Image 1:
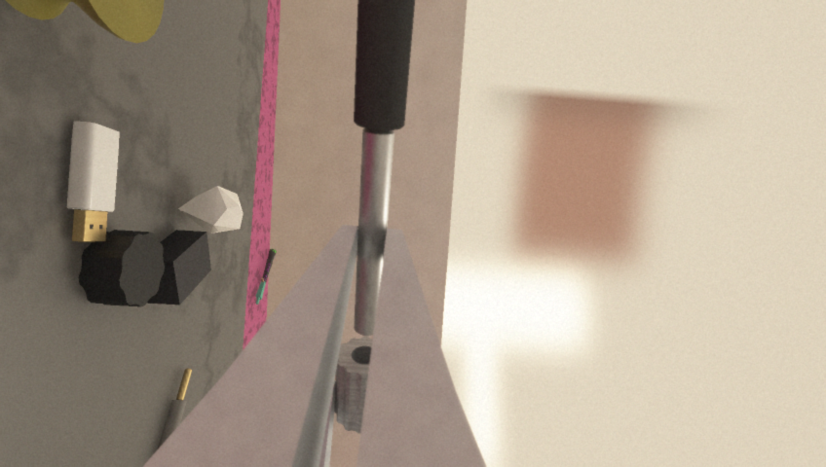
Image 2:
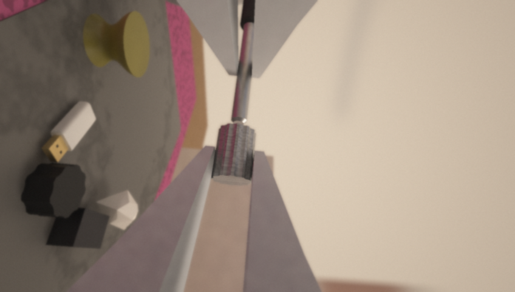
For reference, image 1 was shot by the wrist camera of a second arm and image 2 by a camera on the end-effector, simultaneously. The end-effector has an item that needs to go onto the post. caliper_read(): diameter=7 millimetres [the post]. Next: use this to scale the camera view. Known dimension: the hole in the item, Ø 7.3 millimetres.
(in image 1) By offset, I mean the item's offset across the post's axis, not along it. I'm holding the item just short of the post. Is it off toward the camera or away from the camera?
It's off toward the camera.
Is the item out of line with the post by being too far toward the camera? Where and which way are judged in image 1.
Yes
